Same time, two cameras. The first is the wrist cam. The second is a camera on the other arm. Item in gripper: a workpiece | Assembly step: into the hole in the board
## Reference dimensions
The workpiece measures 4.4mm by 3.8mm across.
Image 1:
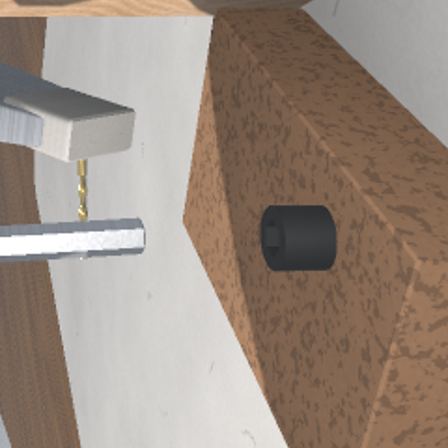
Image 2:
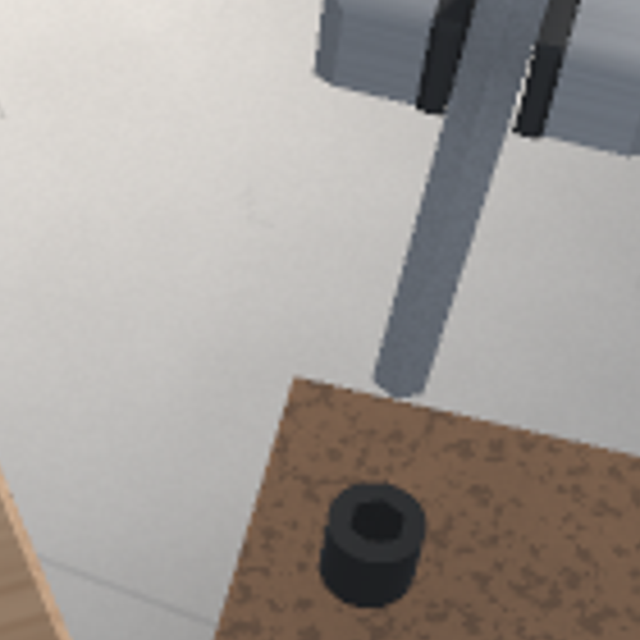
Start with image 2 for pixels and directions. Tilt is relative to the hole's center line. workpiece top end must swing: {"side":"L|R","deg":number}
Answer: {"side":"L","deg":2.9}

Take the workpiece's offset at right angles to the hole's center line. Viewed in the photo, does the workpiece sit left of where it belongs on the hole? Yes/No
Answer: Yes

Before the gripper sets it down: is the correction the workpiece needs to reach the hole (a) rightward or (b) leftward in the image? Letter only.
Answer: a
